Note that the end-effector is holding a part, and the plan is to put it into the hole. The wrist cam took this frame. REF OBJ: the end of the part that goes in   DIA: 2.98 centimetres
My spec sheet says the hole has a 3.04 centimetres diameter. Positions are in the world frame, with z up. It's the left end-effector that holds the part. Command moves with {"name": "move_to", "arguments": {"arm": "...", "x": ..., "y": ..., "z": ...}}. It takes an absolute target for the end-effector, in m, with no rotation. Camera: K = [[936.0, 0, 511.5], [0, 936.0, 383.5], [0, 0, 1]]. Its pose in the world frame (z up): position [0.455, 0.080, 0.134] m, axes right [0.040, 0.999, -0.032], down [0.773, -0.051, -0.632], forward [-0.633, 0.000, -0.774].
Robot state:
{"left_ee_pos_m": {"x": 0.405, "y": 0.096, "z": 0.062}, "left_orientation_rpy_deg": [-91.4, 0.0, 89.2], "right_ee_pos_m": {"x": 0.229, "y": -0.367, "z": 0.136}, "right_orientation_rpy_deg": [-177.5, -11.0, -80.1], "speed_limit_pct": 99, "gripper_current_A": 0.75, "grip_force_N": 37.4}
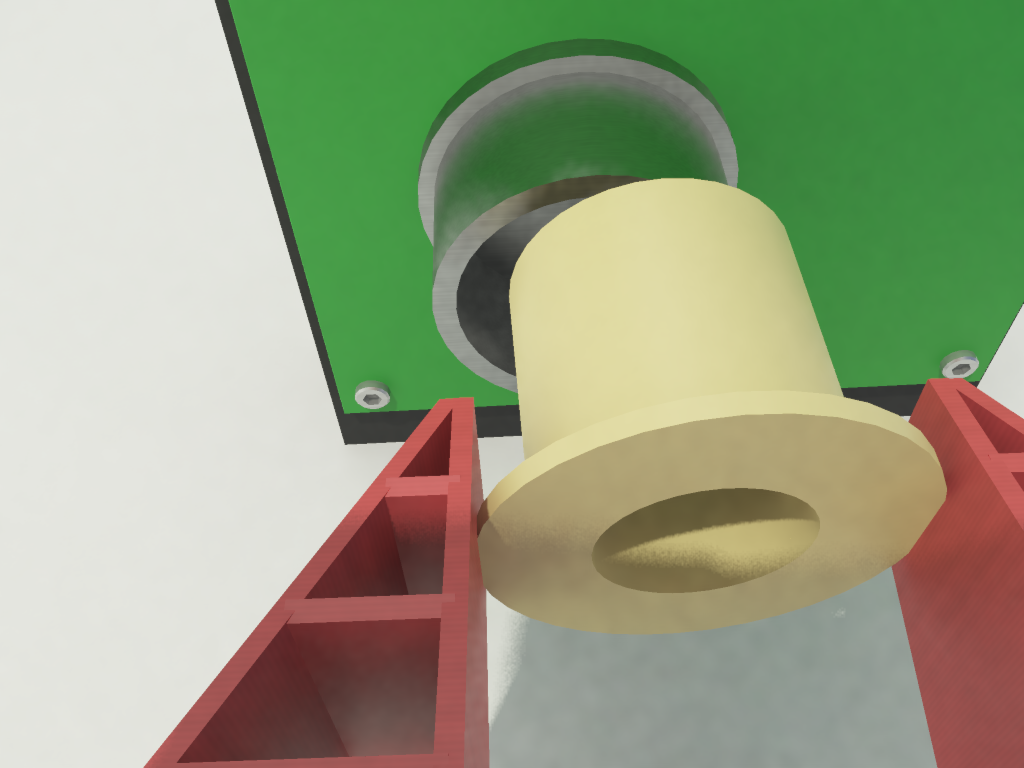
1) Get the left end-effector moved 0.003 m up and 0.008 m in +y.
{"name": "move_to", "arguments": {"arm": "left", "x": 0.405, "y": 0.104, "z": 0.065}}

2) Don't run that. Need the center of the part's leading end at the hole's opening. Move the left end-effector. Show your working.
Now at {"x": 0.405, "y": 0.096, "z": 0.062}
Move by {"x": -0.003, "y": -0.006, "z": -0.005}
x: 0.405 - 0.003 = 0.402
y: 0.096 - 0.006 = 0.090
z: 0.062 - 0.005 = 0.057
Answer: {"name": "move_to", "arguments": {"arm": "left", "x": 0.402, "y": 0.090, "z": 0.057}}
